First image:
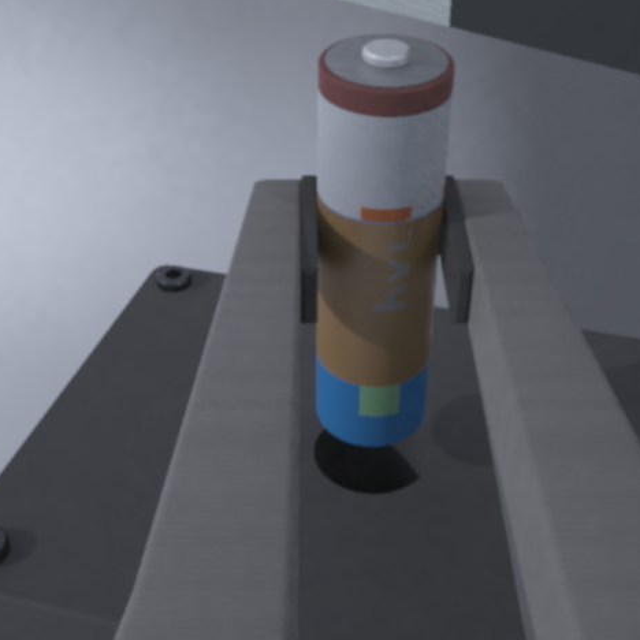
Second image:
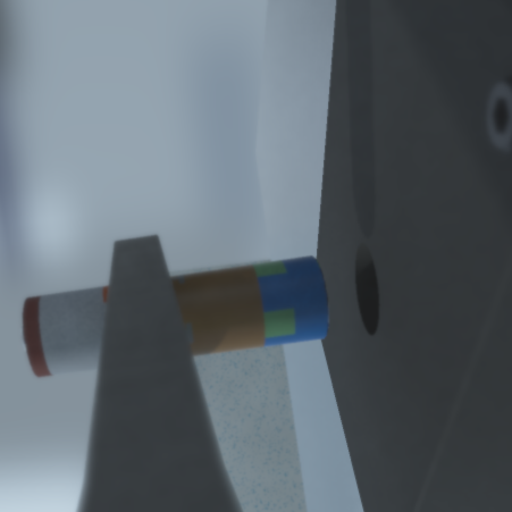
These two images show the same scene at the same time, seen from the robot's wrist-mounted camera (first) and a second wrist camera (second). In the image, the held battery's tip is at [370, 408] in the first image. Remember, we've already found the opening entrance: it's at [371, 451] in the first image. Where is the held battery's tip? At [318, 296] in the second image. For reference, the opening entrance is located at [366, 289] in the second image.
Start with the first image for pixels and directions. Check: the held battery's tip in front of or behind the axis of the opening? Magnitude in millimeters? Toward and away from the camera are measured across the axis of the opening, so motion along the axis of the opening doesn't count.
0 mm
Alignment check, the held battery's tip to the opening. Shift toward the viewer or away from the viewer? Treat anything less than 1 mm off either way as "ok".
ok
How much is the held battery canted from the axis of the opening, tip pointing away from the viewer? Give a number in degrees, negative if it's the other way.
3
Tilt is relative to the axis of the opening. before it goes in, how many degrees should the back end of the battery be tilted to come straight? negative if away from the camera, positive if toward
-3°
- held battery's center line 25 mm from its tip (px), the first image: [377, 254]
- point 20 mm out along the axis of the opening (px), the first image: [375, 332]
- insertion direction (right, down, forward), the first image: [0.00, 0.86, 0.51]
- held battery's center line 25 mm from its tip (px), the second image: [172, 317]
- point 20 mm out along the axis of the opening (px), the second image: [245, 302]
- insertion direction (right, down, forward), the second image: [0.98, -0.11, -0.14]
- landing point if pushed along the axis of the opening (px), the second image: [366, 291]
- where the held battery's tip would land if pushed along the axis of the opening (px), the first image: [368, 453]
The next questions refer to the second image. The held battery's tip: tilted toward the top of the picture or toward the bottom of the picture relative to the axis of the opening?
up
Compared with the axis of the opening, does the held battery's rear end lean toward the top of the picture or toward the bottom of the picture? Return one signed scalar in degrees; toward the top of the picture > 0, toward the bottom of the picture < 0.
-2
